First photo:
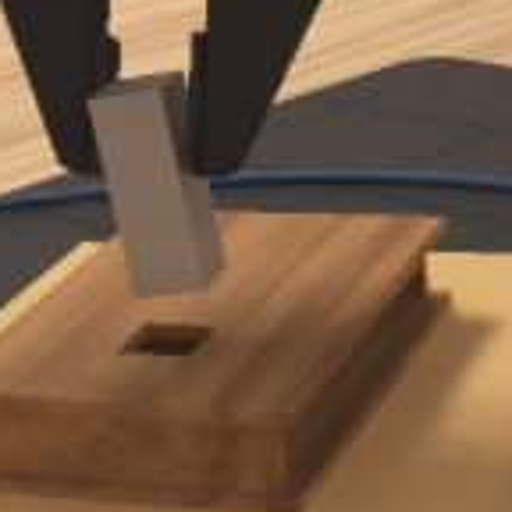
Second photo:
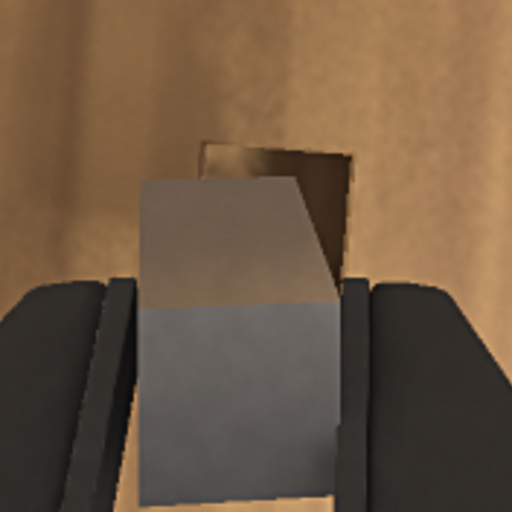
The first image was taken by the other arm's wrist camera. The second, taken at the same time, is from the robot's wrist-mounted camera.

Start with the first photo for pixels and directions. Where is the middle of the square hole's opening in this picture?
(165, 338)

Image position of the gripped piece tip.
(181, 282)

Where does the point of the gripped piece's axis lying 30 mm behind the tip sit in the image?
(136, 88)

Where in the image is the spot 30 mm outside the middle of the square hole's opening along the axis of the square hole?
(143, 148)

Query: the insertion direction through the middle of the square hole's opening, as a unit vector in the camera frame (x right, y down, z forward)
[0.10, 0.94, 0.32]

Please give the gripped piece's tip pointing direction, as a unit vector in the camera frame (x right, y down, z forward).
[0.22, 0.94, 0.27]

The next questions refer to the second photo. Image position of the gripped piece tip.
(217, 253)

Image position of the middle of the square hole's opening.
(272, 222)

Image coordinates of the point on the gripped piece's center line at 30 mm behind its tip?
(239, 400)

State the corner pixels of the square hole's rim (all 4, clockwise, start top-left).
(203, 144), (351, 155), (340, 300), (192, 290)

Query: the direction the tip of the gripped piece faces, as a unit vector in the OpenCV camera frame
[-0.15, -0.06, 0.99]

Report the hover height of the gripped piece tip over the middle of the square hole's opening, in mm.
9.2 mm

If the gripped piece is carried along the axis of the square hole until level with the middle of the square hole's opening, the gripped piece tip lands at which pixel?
(227, 222)

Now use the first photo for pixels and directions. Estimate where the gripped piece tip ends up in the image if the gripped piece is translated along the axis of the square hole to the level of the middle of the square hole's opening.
(187, 339)

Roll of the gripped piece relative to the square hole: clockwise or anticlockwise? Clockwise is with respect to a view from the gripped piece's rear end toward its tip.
anticlockwise

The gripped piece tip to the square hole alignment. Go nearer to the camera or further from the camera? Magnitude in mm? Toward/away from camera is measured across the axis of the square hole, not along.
further, 1.2 mm

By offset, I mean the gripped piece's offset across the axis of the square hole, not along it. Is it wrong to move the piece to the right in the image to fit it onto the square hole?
Yes

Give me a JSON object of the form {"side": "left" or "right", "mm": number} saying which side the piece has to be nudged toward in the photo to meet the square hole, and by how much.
{"side": "left", "mm": 3.3}

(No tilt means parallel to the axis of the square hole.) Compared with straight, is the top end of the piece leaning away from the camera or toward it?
Away

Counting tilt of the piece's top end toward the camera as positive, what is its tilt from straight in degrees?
-3°

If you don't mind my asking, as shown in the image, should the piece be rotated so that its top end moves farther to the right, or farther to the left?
Its top end should move 6° farther to the right.

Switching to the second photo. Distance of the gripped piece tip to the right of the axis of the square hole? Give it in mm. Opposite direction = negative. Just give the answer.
-3.5
